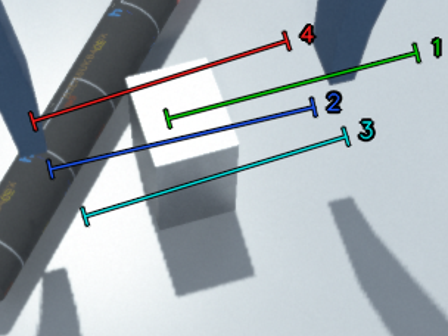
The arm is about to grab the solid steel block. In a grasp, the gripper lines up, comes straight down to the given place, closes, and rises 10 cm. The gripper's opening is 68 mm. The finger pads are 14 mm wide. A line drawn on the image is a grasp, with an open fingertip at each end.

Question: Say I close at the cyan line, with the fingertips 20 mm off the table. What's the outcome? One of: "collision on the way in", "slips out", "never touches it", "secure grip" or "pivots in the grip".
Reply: secure grip
